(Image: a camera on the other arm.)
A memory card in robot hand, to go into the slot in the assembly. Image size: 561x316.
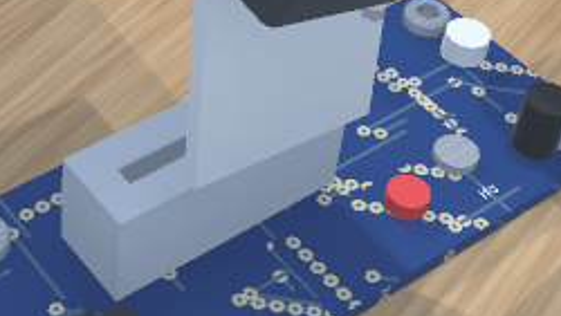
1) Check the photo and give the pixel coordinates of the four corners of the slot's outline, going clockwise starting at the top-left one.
(117, 167), (283, 85), (296, 97), (130, 181)
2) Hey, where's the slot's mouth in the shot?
(209, 131)
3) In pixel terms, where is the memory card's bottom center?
(279, 146)
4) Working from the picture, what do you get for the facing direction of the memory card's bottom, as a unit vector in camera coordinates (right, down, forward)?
[-0.03, 0.80, 0.60]
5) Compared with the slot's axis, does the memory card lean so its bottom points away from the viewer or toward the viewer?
toward
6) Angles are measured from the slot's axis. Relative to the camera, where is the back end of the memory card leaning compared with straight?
Away from the camera
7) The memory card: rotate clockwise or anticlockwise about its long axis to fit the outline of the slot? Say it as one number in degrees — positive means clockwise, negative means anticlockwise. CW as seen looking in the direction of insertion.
-3
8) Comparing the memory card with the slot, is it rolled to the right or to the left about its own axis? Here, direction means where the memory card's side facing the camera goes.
left
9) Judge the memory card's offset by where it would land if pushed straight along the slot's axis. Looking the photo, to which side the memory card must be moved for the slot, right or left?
Left
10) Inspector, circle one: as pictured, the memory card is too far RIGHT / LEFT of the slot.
Right
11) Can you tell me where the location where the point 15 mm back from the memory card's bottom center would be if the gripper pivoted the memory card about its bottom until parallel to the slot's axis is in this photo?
(295, 47)
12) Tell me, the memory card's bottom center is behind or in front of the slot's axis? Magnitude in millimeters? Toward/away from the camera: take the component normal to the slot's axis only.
in front, 6 mm
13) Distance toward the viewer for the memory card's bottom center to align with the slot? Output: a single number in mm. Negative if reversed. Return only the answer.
-6
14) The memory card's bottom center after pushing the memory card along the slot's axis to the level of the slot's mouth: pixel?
(274, 177)
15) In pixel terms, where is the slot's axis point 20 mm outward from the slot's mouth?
(223, 2)
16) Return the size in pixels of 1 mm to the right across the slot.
8.6
